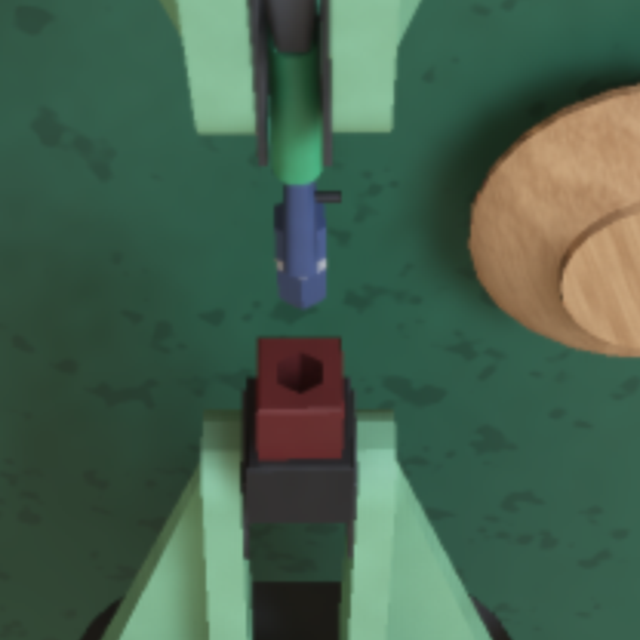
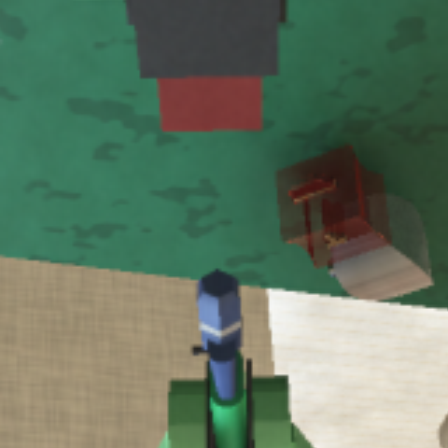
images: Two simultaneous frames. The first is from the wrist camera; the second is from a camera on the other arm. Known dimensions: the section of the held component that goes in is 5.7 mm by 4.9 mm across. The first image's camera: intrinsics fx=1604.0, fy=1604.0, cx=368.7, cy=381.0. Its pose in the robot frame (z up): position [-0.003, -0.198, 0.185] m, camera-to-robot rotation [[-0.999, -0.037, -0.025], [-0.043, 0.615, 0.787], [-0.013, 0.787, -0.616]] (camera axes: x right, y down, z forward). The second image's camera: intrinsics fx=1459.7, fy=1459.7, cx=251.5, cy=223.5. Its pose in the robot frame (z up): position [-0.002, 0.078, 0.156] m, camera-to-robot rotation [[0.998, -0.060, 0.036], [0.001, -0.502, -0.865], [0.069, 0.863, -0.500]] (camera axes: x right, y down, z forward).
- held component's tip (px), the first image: (302, 293)
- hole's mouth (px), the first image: (300, 372)
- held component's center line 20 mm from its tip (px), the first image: (298, 165)
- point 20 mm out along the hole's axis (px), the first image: (301, 267)
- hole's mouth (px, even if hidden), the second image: (211, 90)
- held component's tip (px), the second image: (217, 283)
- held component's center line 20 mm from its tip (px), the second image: (225, 367)
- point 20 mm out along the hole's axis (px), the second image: (216, 197)
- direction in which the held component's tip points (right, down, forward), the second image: [-0.03, -0.57, -0.82]
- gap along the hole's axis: 25.8 mm
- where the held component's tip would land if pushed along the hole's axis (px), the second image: (211, 154)
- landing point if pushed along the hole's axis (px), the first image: (301, 430)

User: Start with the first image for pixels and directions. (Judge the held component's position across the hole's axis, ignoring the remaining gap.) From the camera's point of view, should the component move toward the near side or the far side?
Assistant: Toward the far side.
